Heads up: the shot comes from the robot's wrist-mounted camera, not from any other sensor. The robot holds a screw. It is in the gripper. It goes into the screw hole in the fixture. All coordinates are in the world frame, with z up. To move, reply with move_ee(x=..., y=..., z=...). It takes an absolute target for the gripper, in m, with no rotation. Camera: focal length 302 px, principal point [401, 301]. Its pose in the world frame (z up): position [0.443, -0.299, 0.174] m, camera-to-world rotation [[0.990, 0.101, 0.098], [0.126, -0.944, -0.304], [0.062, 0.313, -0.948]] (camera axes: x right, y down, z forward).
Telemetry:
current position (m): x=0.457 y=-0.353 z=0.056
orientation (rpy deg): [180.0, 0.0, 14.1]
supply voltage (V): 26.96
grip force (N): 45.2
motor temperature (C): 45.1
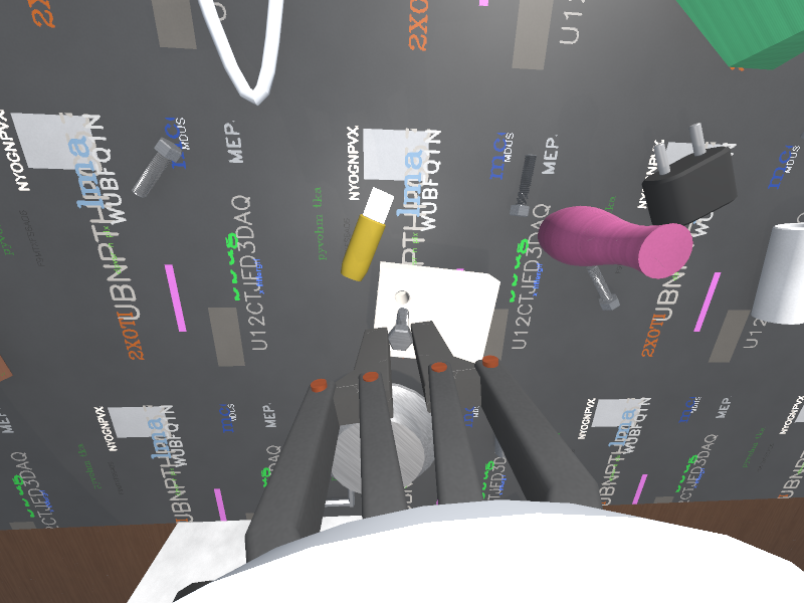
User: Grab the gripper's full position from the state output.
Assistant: x=0.457 y=-0.353 z=0.056
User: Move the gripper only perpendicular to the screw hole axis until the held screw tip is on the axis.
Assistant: move_ee(x=0.457, y=-0.349, z=0.056)
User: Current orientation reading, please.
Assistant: [180.0, 0.0, 14.1]
